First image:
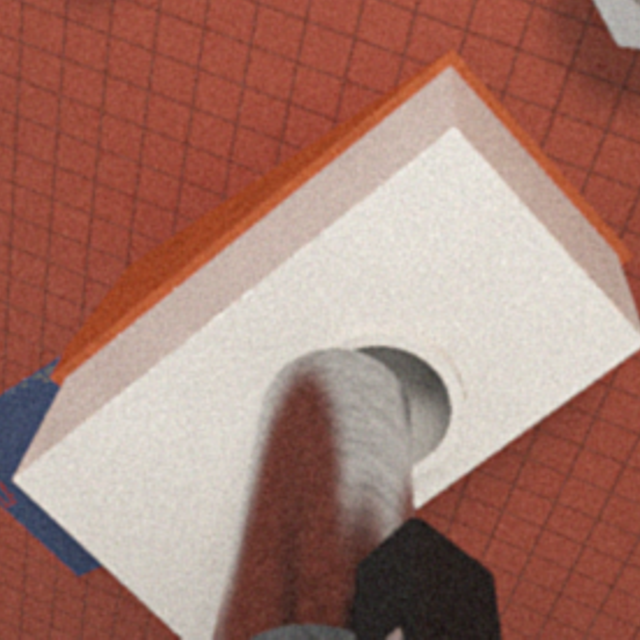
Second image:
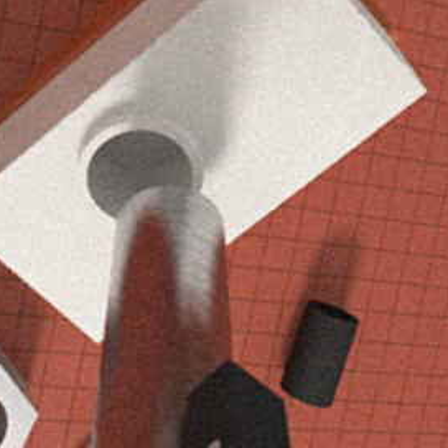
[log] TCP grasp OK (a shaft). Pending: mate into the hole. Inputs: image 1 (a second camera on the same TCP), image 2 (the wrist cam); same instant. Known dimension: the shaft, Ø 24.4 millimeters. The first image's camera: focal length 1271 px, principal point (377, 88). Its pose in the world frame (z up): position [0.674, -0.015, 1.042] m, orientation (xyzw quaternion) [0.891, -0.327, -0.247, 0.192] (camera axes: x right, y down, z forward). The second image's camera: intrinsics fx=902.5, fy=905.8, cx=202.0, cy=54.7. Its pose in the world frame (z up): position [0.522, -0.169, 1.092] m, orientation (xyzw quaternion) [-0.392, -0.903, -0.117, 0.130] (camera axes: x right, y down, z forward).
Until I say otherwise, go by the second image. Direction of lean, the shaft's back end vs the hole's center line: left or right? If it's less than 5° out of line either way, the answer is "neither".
neither
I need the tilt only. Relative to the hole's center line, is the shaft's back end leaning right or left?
left
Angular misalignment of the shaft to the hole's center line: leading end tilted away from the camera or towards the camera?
towards
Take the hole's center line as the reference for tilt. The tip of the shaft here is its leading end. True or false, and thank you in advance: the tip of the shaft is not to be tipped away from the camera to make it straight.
False
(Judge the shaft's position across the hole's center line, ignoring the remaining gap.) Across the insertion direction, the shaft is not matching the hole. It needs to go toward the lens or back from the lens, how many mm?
Toward the lens, 6.0 mm.
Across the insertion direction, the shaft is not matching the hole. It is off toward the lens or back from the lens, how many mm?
Back from the lens, 6.0 mm.
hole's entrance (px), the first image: (379, 410)
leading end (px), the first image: (335, 418)
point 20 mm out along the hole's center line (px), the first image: (375, 478)
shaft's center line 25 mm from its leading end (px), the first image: (328, 499)
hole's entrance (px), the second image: (139, 178)
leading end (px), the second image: (170, 231)
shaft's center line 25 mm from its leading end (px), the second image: (168, 310)
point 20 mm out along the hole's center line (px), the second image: (138, 225)
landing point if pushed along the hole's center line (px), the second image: (169, 200)
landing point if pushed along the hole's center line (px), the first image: (340, 377)
